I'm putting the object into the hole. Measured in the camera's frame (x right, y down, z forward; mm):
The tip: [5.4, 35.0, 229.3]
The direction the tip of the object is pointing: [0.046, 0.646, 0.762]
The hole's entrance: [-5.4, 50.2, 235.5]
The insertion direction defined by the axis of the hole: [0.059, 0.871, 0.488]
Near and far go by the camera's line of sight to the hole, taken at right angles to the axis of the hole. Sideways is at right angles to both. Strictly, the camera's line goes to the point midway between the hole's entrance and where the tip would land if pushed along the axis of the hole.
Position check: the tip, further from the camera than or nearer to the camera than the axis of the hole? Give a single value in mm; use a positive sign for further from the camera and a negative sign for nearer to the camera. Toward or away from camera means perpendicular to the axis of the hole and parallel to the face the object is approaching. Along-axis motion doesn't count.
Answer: 1.4
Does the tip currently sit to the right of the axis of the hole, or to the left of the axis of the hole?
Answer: right
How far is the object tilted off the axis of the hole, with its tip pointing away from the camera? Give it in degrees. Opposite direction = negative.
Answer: 20
